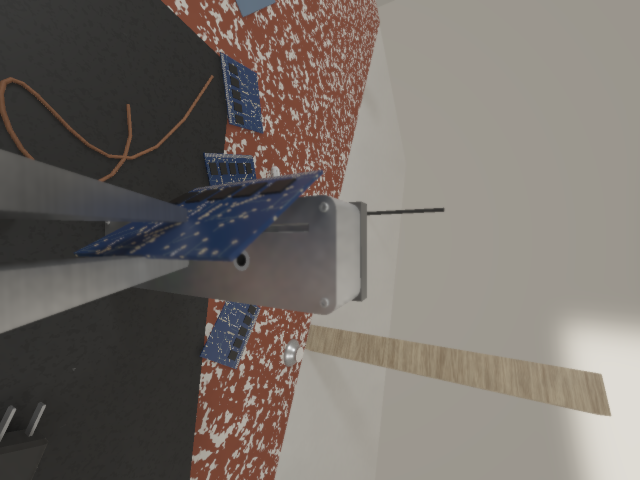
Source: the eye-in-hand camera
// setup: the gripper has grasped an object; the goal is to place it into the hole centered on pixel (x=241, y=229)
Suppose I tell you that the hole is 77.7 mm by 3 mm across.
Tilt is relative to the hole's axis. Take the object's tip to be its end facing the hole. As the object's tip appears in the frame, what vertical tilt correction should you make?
Tip tilted down

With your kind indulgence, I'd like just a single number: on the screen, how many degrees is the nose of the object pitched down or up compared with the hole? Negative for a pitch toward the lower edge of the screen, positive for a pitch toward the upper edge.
+31°

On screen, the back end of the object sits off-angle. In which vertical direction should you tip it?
Up

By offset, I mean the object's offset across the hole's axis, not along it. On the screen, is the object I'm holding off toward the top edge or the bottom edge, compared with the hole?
top

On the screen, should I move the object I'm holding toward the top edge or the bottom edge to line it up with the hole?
bottom

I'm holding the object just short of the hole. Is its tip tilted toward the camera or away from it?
Away from the camera.

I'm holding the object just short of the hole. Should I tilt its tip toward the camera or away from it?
Toward the camera.

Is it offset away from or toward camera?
Toward
